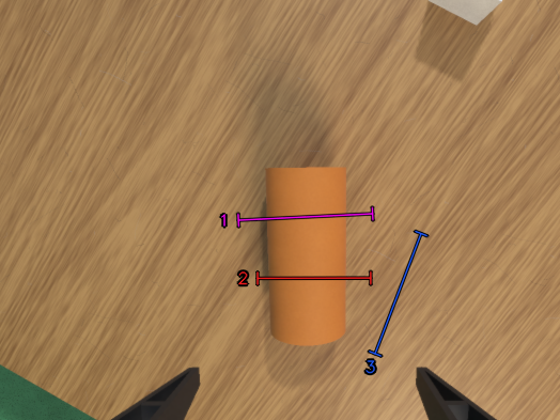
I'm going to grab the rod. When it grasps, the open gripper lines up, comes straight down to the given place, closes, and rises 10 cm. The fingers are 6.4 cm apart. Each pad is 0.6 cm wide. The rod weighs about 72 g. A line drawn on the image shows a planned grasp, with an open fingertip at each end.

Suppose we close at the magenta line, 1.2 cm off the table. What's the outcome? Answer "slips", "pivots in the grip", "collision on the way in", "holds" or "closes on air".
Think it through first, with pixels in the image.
Open fingertips: (238, 220) and (372, 213)
Way in: clear.
The fingers overlap it by 2.4 cm from their tips.
Width at the pads: 3.6 cm
Once gripped, the pads press on it head-on.
Weight: about 72 g
Center of mass: (307, 251), 1.6 cm horizontally from the middle of where it's gripped
The pads can hold that.
Answer: holds
